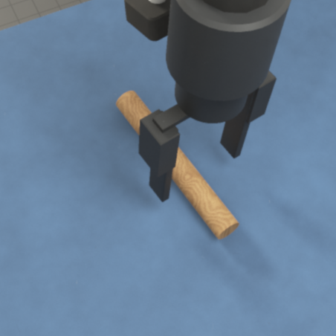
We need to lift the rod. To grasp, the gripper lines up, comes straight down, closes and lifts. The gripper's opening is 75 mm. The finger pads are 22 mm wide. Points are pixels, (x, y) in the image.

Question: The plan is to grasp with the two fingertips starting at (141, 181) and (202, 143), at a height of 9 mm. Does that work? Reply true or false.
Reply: true
